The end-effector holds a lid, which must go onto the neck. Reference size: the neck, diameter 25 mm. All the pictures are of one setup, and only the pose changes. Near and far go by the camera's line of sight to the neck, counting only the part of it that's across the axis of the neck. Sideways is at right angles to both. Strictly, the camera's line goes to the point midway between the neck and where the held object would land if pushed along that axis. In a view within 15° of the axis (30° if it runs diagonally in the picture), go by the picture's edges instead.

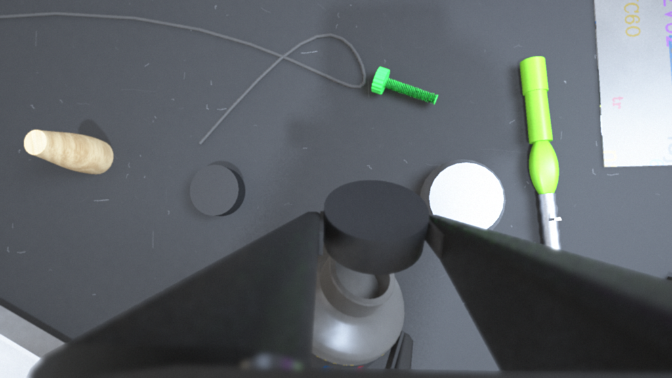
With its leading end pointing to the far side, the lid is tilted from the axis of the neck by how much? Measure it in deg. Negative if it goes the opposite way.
-2

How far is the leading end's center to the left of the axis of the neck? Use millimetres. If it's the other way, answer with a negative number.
4

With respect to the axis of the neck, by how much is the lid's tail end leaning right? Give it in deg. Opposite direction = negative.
-24
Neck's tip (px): (363, 271)
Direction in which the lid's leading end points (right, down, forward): [-0.03, 0.83, 0.55]

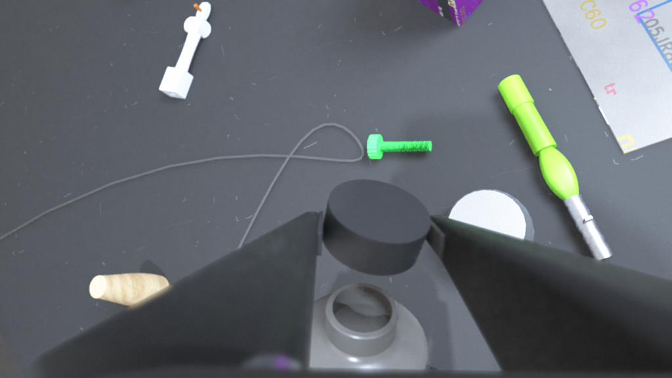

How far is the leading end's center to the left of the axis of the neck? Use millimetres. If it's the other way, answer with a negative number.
0

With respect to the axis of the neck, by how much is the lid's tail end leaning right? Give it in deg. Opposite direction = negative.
9
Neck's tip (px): (362, 308)
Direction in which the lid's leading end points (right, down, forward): [-0.19, 0.81, 0.55]

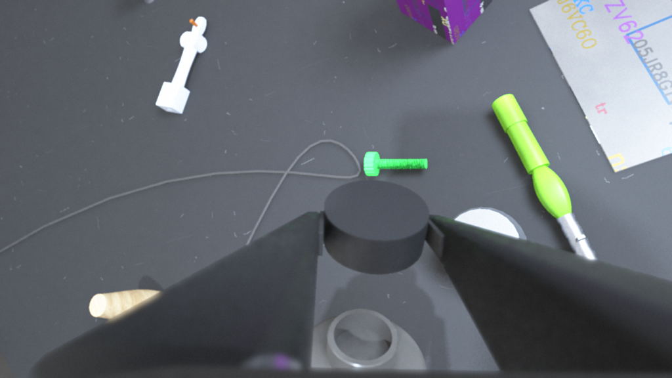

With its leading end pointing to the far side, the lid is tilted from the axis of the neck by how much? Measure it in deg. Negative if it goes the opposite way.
0

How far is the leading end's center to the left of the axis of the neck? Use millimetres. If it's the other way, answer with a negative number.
0

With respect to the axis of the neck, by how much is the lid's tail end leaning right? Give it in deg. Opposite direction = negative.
0
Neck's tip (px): (362, 335)
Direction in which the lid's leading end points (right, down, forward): [-0.04, 0.84, 0.55]

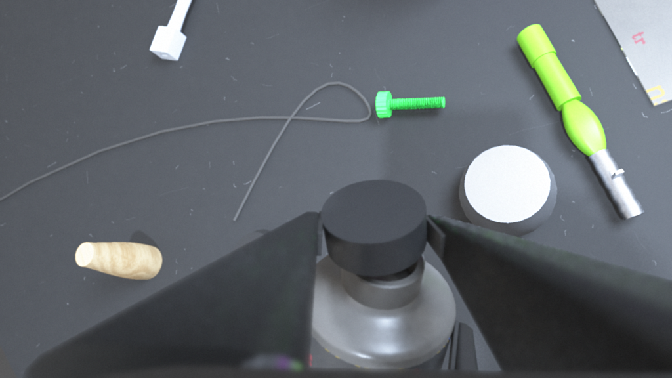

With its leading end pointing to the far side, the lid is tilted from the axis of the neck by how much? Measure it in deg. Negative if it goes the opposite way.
2

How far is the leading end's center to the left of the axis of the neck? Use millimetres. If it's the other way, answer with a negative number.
3

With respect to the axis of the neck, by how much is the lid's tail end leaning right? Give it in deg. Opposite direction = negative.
-10
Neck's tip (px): (383, 256)
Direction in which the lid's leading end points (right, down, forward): [0.13, 0.82, 0.56]

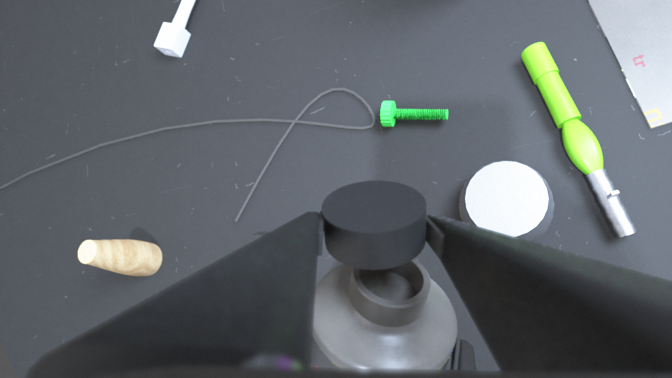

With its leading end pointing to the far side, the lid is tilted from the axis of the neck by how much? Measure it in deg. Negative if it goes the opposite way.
-5

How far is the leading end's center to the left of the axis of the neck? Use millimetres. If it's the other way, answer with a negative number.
7

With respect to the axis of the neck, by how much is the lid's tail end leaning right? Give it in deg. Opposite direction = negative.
-11
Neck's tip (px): (391, 275)
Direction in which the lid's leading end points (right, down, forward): [0.08, 0.88, 0.47]

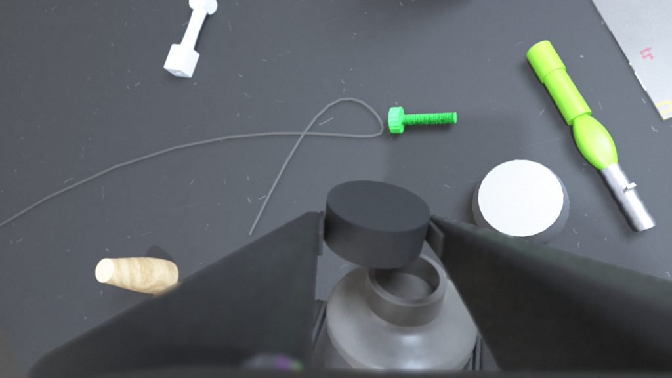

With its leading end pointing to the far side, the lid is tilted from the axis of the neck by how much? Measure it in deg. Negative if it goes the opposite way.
-7

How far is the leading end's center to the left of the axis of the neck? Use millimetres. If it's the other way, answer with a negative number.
12

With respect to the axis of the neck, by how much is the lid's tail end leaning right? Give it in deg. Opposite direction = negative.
4
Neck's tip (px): (406, 274)
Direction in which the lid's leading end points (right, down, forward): [-0.12, 0.88, 0.45]

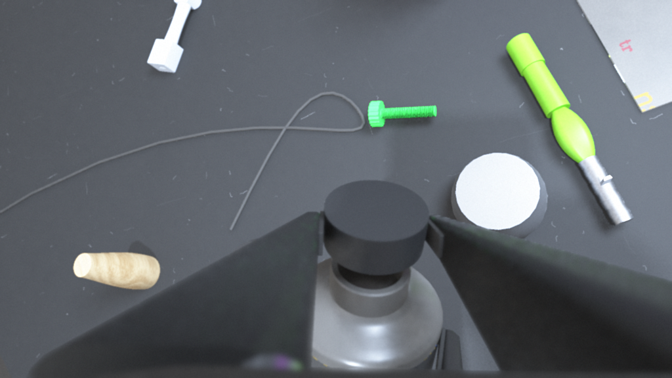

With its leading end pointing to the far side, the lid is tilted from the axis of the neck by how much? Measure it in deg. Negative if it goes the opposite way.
0

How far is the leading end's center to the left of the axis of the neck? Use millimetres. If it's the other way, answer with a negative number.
0

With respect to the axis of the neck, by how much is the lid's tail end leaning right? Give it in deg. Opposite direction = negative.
0
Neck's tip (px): (370, 265)
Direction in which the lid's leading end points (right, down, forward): [-0.03, 0.83, 0.55]

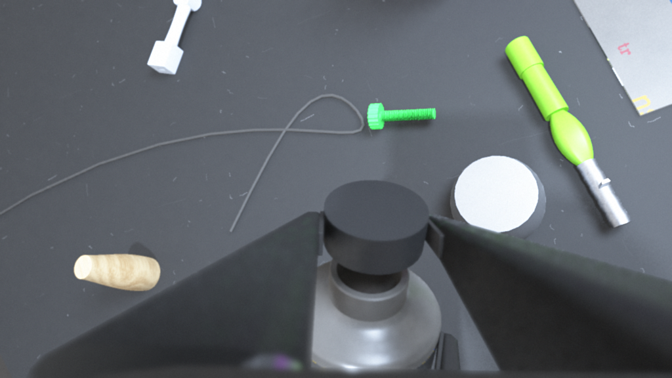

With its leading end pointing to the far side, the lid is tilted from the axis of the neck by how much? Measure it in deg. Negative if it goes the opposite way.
0

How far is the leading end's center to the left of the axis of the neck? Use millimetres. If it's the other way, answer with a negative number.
0

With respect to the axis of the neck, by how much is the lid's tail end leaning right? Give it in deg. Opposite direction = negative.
0
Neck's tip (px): (369, 269)
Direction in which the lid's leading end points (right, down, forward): [-0.03, 0.84, 0.55]
